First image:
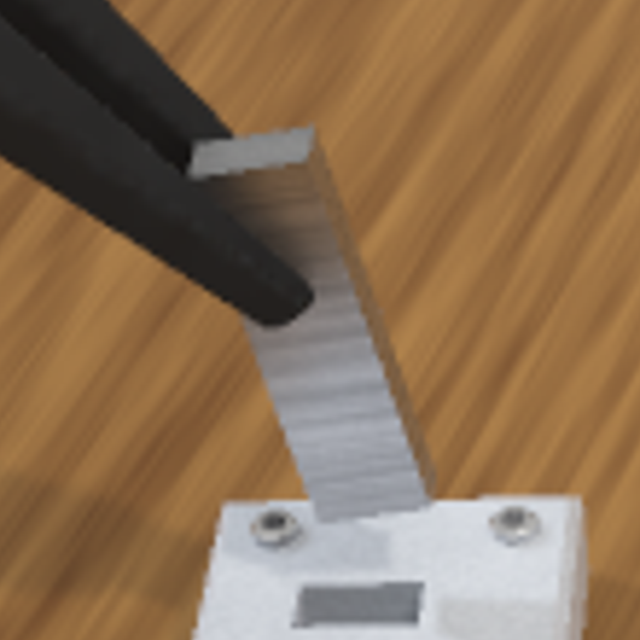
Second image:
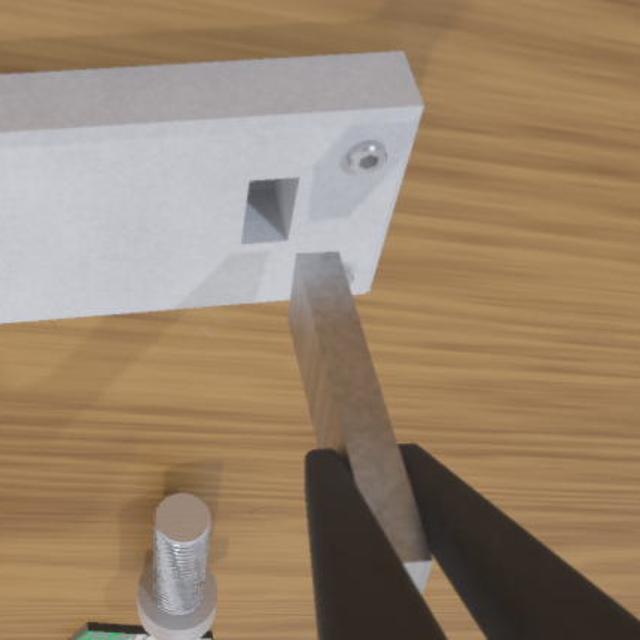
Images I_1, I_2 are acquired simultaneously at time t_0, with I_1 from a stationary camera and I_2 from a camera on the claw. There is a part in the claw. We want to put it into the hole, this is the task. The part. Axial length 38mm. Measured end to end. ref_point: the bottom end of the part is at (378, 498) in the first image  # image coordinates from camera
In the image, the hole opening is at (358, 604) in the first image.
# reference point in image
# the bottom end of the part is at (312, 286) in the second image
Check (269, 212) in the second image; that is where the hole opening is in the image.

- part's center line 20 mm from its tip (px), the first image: (313, 322)
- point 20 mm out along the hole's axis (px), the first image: (333, 425)
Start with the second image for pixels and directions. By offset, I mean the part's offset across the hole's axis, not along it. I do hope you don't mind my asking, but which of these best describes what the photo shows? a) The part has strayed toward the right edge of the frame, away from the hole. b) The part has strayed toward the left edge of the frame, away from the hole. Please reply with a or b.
a
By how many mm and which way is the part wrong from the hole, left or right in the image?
2.7 mm right
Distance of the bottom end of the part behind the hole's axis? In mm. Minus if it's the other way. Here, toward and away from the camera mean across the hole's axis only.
3.1
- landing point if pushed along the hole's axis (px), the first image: (388, 578)
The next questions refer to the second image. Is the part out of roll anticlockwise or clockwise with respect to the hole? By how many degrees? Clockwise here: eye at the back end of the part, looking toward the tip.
0°
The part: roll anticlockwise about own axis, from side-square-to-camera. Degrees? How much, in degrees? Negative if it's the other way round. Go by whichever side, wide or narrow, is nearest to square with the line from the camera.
-17
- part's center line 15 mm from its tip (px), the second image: (340, 390)
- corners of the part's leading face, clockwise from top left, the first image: (325, 488), (436, 472), (431, 508), (318, 524)
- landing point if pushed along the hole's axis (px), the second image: (296, 222)
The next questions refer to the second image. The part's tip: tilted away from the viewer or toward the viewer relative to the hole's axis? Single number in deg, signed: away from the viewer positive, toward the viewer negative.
10
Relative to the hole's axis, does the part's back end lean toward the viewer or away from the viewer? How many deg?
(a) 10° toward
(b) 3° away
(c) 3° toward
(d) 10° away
a
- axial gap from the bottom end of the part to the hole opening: 9.1 mm
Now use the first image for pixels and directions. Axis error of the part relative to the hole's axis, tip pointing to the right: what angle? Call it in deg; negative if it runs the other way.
10
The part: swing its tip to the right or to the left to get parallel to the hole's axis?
left
